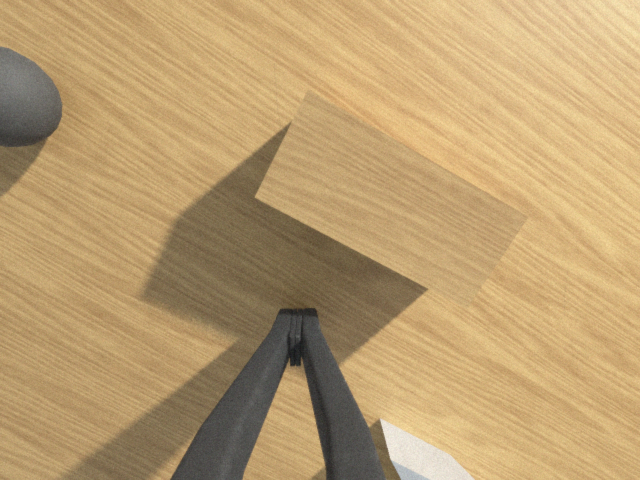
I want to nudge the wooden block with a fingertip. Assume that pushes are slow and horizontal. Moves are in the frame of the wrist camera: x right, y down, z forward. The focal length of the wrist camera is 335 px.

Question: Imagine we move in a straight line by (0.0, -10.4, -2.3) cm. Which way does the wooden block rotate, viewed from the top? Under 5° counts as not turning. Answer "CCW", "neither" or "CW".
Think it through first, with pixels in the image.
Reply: The push goes from (298, 321) to (295, 107).
In the image, it goes mostly up.
The center of mass is at (384, 202). Projected to the push's height, it's at (380, 200).
The push's line passes left of the center of mass.
Pushing up, left of the center of mass, turns it clockwise.
Answer: CW

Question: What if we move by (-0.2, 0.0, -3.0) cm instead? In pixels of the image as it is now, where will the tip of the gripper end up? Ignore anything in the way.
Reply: (289, 337)

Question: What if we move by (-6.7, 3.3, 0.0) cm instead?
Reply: (171, 384)
